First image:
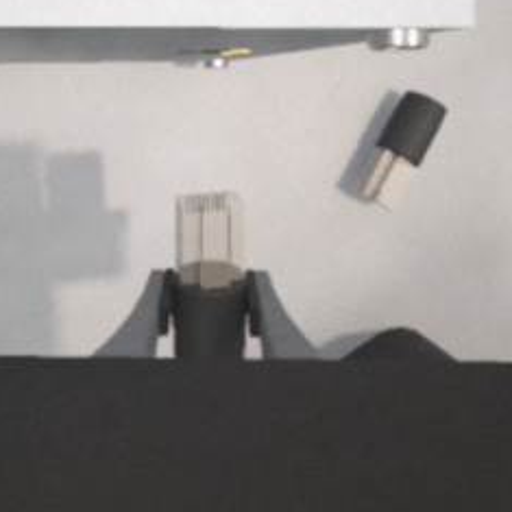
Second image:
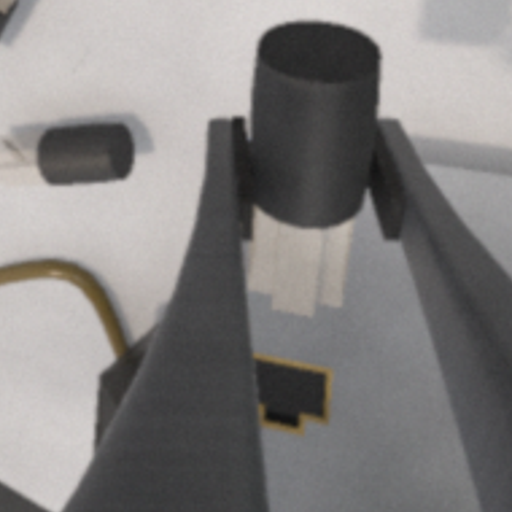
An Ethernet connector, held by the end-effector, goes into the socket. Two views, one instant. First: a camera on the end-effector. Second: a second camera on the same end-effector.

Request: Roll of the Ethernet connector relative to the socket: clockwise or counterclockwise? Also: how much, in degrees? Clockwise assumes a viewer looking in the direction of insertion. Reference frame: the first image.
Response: 0°
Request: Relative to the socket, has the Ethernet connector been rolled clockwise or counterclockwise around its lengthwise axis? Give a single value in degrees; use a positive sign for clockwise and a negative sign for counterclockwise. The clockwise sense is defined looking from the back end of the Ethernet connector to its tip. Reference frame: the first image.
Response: 0
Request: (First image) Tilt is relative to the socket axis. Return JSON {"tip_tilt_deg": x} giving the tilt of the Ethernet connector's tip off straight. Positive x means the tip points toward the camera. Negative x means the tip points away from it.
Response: {"tip_tilt_deg": 7}
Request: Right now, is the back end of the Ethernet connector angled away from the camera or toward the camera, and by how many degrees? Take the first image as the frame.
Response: Away from the camera, 7 degrees
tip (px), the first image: (209, 197)
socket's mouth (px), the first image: (207, 52)
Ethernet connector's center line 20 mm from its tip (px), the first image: (209, 299)
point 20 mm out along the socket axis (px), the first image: (209, 162)
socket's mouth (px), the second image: (285, 386)
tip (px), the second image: (296, 279)
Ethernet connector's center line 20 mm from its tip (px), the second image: (308, 155)
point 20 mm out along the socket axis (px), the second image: (293, 308)
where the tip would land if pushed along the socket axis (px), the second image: (285, 386)
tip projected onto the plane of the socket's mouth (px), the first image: (207, 52)
